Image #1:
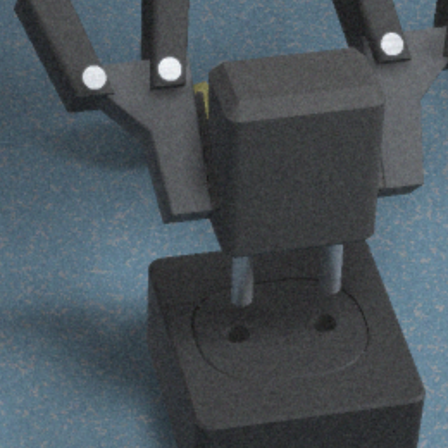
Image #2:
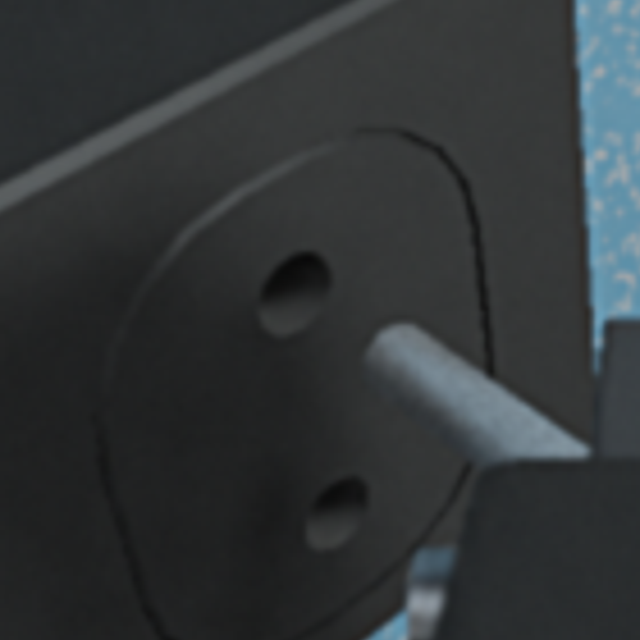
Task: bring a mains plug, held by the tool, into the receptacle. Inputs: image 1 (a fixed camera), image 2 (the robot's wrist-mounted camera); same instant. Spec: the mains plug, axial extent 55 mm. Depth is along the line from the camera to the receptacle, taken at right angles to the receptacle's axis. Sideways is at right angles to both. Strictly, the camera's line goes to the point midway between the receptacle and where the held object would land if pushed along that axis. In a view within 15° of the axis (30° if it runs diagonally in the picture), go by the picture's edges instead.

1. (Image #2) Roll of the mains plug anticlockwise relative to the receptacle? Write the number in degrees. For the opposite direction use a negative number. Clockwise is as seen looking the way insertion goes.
0

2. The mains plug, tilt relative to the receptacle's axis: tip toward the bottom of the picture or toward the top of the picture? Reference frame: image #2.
up

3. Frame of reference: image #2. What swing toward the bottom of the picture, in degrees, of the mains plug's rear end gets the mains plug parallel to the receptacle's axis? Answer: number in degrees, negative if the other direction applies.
-3
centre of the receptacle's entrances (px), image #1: (280, 328)
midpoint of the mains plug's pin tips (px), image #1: (285, 295)
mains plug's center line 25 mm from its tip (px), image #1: (290, 198)
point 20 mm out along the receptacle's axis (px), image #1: (285, 257)
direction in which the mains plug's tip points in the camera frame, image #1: [-0.03, 0.70, 0.71]
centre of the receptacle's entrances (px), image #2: (317, 409)
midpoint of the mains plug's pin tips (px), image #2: (406, 470)
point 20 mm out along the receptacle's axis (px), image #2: (544, 560)
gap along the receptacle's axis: 9 mm
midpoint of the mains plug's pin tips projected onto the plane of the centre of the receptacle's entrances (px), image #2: (309, 405)
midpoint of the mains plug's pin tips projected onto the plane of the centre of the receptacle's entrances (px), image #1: (282, 326)

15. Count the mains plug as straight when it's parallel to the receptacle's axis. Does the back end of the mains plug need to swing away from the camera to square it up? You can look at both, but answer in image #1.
No

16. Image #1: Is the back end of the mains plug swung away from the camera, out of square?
Yes

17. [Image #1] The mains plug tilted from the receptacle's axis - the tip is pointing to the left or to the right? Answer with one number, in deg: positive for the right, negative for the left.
1

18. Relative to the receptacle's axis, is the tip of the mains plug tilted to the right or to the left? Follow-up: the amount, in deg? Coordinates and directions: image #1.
right, 1°
